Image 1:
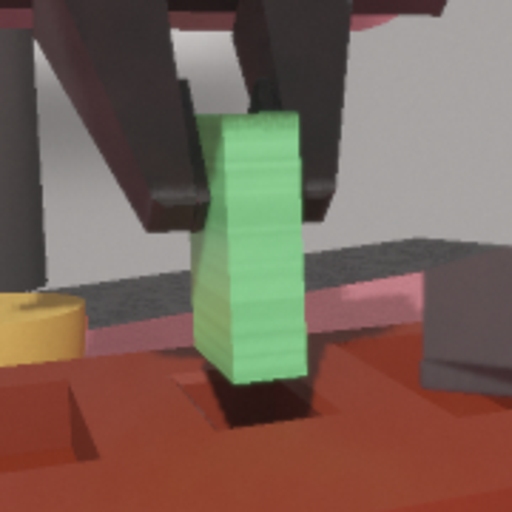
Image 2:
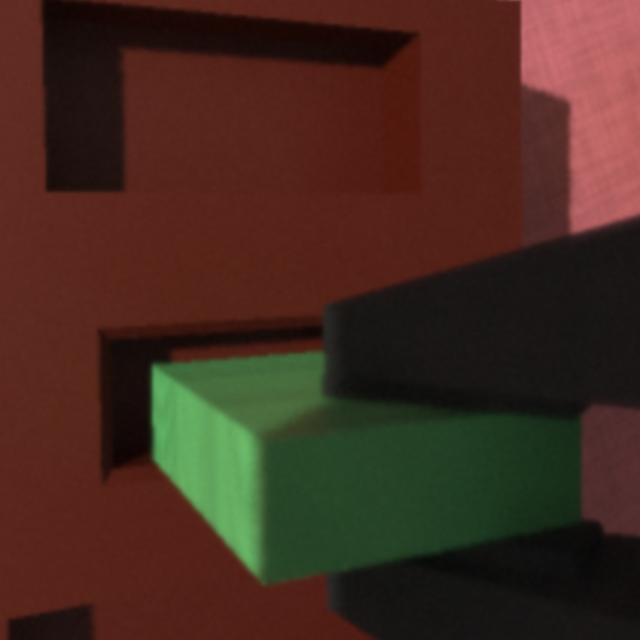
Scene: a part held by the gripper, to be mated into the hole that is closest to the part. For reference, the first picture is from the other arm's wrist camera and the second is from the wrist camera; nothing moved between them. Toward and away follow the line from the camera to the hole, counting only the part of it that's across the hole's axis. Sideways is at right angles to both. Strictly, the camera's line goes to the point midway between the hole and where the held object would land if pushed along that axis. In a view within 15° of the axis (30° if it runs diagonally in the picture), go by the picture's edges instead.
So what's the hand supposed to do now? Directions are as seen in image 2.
It's lined up and straight, so guide it straight in.
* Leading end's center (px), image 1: [247, 360]
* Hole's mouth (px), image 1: [250, 392]
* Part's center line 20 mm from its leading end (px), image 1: [242, 231]
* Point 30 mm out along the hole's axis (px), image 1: [241, 199]
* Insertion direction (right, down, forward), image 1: [0.02, 0.99, 0.11]
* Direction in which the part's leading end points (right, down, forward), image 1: [0.02, 0.99, 0.10]
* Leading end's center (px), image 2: [276, 399]
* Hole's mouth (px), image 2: [254, 393]
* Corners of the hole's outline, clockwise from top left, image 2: [112, 340], [377, 323], [378, 438], [115, 473]
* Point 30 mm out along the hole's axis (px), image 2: [357, 449]
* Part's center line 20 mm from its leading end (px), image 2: [345, 436]
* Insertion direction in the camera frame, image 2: [-0.44, -0.03, 0.90]
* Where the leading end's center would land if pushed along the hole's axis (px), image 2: [262, 392]
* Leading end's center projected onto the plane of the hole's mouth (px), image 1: [248, 391]
